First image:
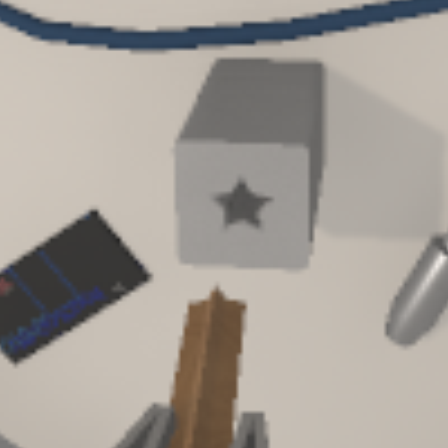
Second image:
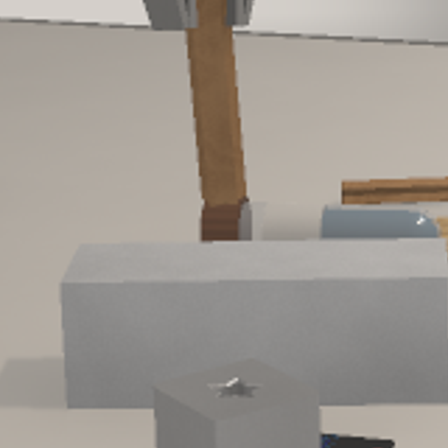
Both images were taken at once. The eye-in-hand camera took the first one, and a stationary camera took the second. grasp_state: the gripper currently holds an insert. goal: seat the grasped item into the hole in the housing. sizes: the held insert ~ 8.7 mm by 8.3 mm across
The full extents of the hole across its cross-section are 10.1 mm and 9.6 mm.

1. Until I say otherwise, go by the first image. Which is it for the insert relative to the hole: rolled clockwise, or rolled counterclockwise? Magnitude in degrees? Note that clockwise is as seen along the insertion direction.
2.8° counterclockwise

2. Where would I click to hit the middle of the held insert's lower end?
x=218, y=310

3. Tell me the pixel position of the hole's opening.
x=241, y=206

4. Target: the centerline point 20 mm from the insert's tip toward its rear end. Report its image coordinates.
x=208, y=379

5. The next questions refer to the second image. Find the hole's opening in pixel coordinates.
x=235, y=388

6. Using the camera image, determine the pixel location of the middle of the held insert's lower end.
x=224, y=200

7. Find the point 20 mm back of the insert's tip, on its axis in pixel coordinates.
x=215, y=99

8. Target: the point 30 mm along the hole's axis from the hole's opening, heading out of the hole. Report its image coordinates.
x=230, y=241

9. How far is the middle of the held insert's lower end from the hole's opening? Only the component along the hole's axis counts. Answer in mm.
38.3 mm

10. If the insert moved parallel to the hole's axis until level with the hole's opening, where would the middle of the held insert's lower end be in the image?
x=231, y=389

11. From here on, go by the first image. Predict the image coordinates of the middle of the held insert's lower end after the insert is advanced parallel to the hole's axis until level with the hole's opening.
x=247, y=207
